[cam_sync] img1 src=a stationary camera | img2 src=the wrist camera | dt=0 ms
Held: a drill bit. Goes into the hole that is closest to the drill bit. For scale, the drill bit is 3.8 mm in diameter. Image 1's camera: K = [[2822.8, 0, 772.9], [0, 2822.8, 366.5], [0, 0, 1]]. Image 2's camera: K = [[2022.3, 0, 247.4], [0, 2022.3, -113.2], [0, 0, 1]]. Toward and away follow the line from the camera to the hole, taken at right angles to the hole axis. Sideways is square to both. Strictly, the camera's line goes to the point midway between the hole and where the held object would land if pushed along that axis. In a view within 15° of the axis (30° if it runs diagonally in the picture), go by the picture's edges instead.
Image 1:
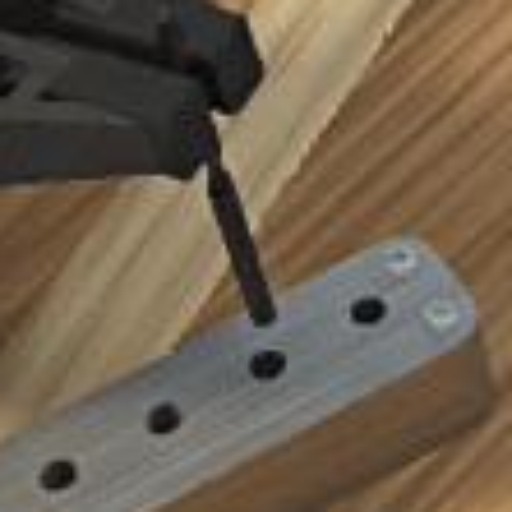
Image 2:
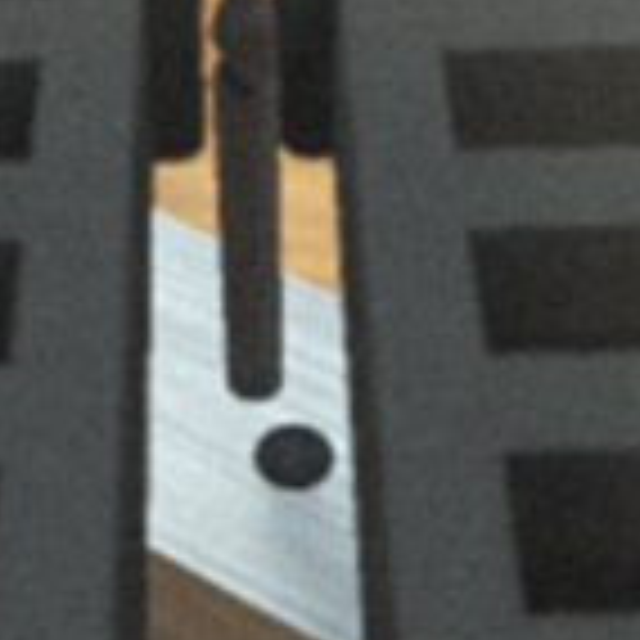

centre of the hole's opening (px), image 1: [267, 364]
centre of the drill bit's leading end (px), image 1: [264, 318]
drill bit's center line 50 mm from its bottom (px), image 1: [181, 71]
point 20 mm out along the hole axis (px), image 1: [235, 276]
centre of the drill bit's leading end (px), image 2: [254, 382]
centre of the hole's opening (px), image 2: [293, 456]
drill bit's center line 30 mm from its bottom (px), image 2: [242, 29]
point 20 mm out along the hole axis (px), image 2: [293, 250]
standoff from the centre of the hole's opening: 8 mm
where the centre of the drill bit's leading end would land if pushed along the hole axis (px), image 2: [256, 456]
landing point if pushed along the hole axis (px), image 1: [276, 351]

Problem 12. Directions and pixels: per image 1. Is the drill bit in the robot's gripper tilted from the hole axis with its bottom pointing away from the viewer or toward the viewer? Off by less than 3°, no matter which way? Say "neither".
neither

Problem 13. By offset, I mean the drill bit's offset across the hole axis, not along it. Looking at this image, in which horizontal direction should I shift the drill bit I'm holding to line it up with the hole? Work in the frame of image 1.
To the left.

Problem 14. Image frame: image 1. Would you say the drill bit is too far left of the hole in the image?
No

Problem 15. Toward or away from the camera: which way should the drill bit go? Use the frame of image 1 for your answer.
Toward the camera

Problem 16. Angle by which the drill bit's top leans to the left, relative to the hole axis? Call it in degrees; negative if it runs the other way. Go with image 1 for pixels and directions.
0
